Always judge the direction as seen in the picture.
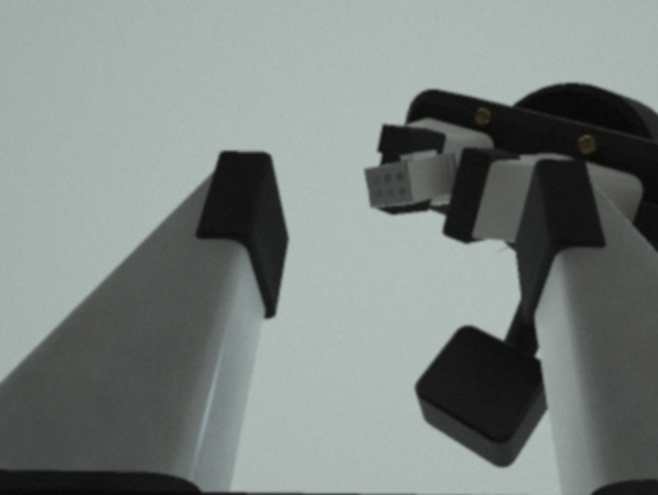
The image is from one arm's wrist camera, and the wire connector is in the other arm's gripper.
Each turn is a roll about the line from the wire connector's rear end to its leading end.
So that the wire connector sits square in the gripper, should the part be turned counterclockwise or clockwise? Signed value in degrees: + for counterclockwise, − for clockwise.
-23
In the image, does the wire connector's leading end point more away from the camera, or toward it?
Toward
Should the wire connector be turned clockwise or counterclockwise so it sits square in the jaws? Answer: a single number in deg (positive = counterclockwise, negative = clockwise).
-23
